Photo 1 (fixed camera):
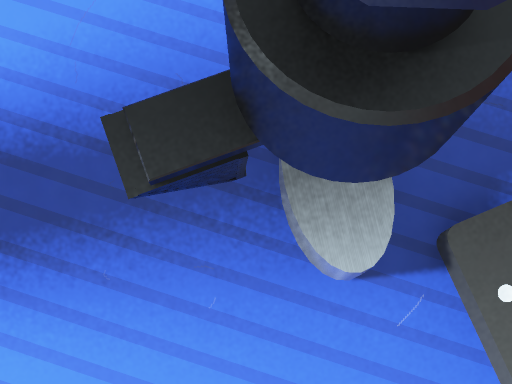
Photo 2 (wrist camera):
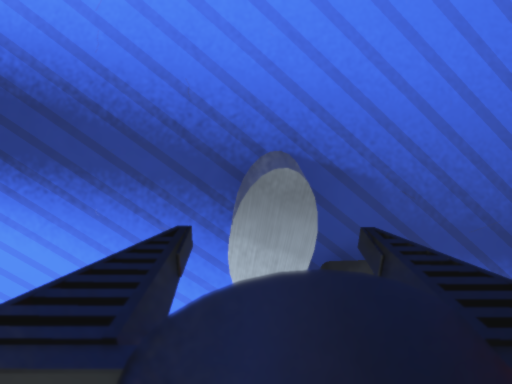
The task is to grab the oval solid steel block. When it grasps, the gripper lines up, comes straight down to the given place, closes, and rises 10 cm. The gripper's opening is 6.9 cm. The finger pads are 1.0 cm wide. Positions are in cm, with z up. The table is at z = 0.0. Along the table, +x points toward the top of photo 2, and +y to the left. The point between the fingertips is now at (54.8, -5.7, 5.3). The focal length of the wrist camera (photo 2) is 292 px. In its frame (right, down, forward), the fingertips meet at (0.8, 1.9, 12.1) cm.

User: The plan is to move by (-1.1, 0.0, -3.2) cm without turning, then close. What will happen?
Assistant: It's held firmly, and lifts cleanly.

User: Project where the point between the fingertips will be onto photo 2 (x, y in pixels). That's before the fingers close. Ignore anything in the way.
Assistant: (270, 225)

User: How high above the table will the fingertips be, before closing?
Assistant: 2.1 cm
